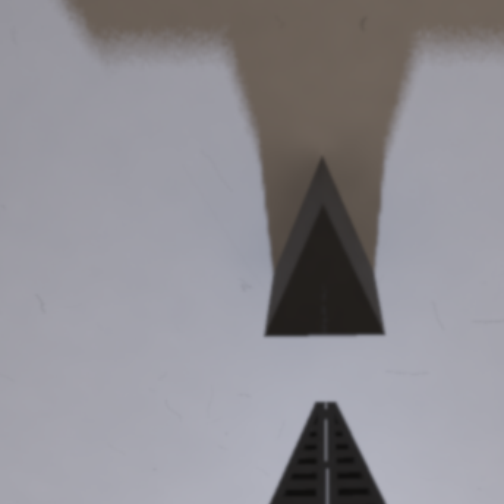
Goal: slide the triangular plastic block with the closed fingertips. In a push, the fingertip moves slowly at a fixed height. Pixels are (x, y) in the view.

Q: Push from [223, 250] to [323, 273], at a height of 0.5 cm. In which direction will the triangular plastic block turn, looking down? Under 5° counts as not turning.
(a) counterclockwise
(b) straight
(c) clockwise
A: a
